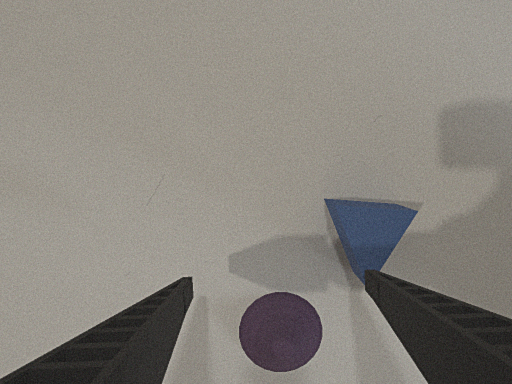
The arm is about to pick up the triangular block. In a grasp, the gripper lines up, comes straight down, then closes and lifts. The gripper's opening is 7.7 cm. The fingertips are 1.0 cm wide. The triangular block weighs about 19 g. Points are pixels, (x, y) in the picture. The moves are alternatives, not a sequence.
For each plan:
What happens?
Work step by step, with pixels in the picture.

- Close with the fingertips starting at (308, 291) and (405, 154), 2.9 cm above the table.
Way in: clear.
Between the pads: nothing. They close 0.2 cm short of it.
Answer: The fingers miss it, and close on air.

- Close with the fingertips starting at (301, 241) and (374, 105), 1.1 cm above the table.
Way in: clear.
The fingers overlap it by 1.6 cm from their tips.
They meet a corner or a slope.
That's too steep for friction to hold.
Answer: It slips out of the fingers as they lift.

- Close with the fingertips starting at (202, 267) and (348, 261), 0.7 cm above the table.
Way in: a finger hits the triangular block at (358, 266).
Answer: A finger hits the triangular block on the way in.
